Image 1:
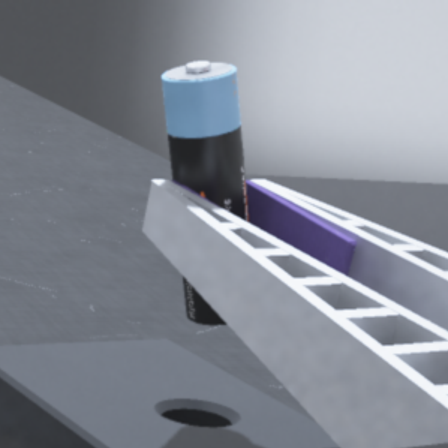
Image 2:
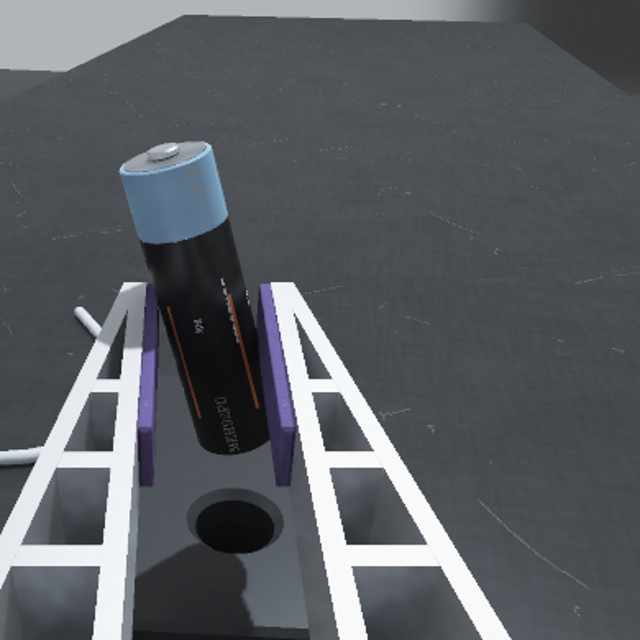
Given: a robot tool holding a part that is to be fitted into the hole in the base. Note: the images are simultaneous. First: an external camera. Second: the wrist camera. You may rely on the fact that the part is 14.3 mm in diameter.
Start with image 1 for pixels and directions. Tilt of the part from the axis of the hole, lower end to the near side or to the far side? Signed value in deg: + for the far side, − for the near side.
8.0
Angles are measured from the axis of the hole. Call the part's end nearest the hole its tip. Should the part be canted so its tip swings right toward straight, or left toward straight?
Left
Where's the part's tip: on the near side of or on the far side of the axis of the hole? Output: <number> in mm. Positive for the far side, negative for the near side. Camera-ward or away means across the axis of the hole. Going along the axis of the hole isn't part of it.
-3.4
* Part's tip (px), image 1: (221, 313)
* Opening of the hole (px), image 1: (197, 412)
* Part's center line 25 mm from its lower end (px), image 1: (210, 196)
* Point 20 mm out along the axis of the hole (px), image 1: (209, 320)
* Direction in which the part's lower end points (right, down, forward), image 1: [0.13, 0.92, 0.38]
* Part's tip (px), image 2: (238, 431)
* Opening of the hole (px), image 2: (235, 519)
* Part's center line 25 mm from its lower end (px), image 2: (204, 303)
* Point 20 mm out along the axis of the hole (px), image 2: (238, 430)
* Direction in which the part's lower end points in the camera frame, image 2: [0.25, 0.89, 0.38]
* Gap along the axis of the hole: 22.8 mm
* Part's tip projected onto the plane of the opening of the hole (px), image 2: (234, 534)
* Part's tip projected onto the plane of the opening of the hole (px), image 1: (207, 419)
